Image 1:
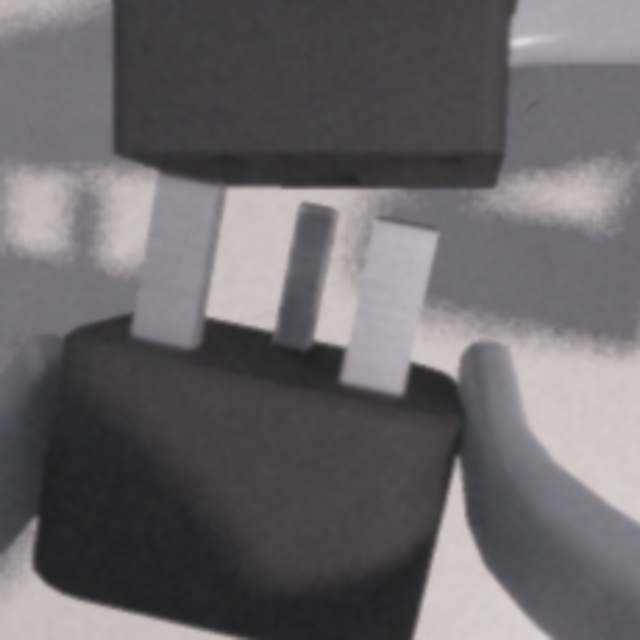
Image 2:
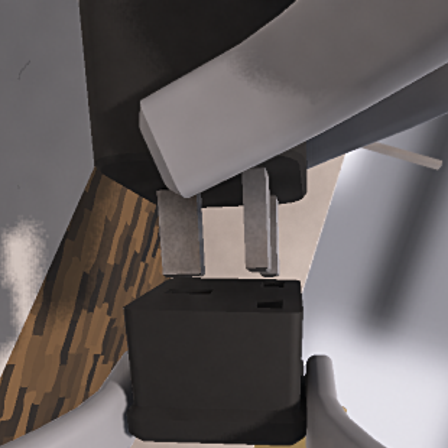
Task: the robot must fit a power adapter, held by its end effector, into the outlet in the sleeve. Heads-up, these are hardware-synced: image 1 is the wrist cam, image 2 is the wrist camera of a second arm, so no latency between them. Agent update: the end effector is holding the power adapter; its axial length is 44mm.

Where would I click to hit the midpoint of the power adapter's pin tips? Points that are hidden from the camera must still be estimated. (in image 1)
[312, 202]
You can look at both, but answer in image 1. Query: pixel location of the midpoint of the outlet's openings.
[325, 173]
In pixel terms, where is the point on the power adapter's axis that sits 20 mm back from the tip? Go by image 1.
[278, 377]
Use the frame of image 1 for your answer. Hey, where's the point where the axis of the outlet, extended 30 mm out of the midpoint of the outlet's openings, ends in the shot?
[320, 446]
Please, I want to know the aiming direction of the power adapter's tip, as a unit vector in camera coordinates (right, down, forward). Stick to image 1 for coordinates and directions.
[0.20, -0.96, -0.19]
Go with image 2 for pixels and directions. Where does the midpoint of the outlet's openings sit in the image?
[225, 292]
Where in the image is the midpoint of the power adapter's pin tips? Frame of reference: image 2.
[219, 275]
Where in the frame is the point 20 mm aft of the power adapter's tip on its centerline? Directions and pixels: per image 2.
[214, 172]
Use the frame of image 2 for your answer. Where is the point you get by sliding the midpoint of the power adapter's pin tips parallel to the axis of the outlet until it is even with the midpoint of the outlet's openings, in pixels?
[220, 290]
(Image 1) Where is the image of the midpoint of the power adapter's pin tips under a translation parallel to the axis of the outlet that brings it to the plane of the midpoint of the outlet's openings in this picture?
[312, 174]
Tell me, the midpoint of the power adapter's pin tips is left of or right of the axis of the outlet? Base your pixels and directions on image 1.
left
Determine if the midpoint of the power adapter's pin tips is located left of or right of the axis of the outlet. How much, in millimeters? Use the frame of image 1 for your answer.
1.4 mm left
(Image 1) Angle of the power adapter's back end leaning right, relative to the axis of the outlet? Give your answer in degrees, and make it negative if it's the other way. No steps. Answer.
-10
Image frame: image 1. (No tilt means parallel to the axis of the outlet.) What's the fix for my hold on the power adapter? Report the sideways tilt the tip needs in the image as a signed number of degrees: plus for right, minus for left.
-10°
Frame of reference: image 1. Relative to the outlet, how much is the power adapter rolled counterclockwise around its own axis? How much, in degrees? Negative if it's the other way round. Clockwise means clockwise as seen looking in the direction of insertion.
-3
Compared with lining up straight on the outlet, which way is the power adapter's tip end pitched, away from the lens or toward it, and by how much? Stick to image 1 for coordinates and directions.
Toward the lens, 4°
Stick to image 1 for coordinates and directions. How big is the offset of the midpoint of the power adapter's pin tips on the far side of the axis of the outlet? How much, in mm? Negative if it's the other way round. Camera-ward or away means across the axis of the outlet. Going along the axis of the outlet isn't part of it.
1.6
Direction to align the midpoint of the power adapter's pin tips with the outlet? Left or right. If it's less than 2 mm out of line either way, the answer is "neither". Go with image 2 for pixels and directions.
neither
